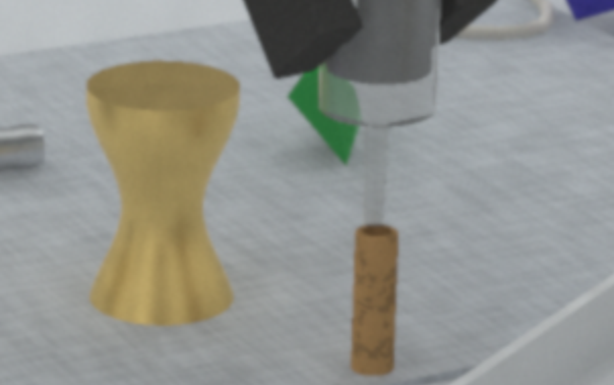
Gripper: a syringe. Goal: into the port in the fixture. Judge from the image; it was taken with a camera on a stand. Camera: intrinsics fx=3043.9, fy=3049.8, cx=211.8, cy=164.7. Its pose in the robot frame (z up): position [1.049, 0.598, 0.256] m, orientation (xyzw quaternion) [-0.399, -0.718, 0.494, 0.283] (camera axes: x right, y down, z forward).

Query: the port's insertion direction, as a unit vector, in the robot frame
[0.00, 0.00, -1.00]
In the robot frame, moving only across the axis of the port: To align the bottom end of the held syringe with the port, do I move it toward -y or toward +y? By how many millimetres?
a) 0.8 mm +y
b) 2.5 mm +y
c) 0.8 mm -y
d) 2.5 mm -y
b
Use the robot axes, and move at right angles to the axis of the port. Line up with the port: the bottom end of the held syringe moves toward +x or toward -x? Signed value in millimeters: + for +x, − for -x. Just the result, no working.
3.2
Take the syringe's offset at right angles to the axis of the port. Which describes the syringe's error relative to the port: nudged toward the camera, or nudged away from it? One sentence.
It's nudged away from the camera.
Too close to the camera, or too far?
Too far.
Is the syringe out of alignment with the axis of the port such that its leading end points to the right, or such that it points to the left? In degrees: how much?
0 degrees
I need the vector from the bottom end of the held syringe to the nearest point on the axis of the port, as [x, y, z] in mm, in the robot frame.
[3.2, 2.5, 0.0]
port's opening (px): (376, 231)
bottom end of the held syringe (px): (373, 222)
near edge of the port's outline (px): (376, 236)
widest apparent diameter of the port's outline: 30 px
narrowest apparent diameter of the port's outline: 11 px
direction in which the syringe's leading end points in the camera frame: [-0.01, 0.94, 0.35]
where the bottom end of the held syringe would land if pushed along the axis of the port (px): (373, 223)
